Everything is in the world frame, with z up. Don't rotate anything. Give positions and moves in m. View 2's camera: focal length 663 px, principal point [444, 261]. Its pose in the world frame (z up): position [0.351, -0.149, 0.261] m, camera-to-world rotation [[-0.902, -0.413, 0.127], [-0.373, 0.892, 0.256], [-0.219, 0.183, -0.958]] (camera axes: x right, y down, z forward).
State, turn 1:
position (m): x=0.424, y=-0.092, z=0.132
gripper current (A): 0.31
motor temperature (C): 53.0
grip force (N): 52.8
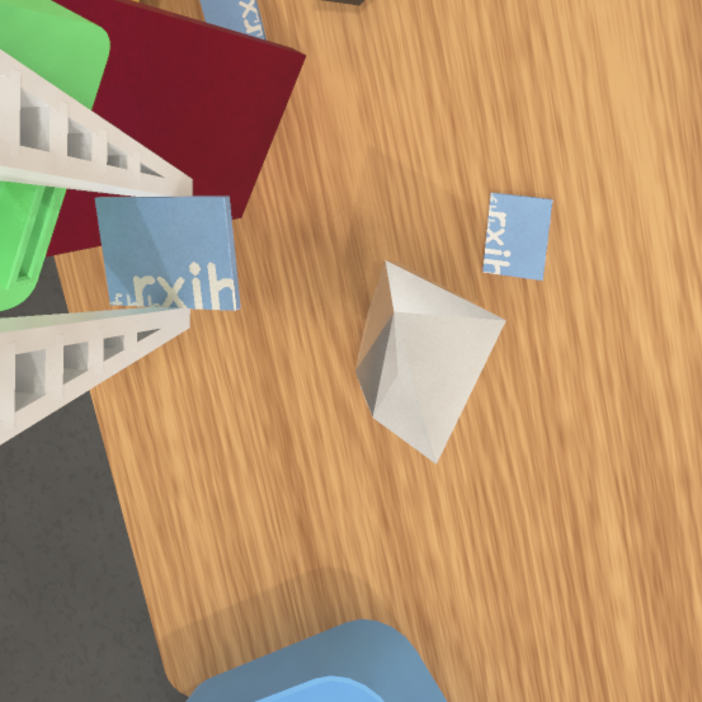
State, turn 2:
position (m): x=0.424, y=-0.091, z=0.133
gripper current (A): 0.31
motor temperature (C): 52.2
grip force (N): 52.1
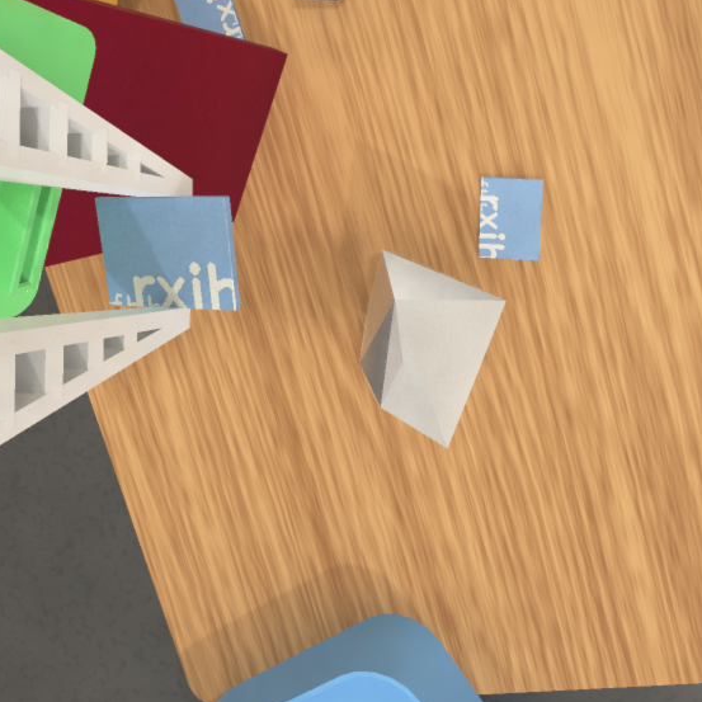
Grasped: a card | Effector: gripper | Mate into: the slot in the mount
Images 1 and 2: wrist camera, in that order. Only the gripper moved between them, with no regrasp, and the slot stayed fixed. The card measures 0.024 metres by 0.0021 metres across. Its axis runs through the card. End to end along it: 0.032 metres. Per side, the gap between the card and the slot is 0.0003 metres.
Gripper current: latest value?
0.31 A

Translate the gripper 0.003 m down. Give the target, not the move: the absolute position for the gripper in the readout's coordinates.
x=0.424, y=-0.091, z=0.130

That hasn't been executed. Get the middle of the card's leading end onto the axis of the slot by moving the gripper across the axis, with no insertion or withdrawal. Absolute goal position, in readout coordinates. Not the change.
x=0.424, y=-0.091, z=0.139
